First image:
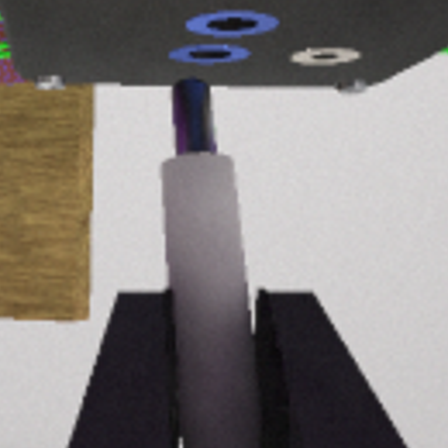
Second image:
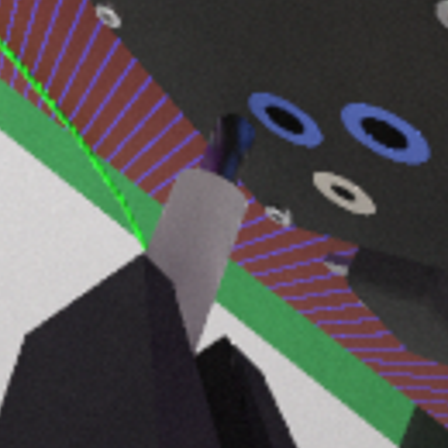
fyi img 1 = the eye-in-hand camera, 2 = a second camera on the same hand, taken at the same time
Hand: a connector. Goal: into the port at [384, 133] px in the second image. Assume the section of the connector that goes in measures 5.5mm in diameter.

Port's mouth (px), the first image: [232, 24]
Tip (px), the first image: [190, 83]
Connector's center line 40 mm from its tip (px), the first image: [220, 429]
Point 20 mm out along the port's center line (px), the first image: [240, 209]
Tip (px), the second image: [238, 122]
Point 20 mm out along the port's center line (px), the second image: [311, 280]
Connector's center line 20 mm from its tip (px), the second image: [187, 253]
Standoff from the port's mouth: 2.9 mm
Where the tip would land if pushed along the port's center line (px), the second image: [248, 106]
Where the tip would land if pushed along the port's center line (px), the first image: [189, 62]

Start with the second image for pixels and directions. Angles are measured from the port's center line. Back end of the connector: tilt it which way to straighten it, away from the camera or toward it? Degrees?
Away from the camera, 7°

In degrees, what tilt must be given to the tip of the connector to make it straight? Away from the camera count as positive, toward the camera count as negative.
-7°

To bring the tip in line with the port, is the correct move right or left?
Right

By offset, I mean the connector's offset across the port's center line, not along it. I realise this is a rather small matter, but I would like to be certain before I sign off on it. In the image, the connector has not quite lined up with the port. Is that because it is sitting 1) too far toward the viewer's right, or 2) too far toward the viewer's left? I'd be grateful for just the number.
2

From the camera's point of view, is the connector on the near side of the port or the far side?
The far side.

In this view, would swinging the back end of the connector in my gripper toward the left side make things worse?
No

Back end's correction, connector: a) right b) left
b

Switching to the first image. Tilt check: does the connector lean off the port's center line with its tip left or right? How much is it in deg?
Left, 4 deg
